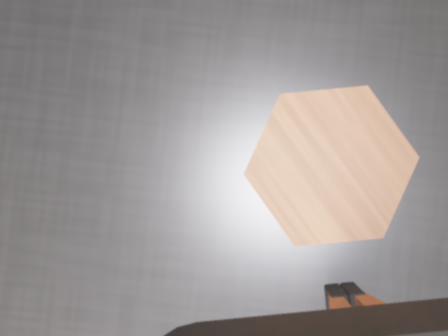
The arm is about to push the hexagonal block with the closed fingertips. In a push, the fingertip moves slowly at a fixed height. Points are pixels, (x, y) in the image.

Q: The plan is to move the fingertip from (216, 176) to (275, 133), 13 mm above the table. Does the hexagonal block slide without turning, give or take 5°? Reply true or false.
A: false
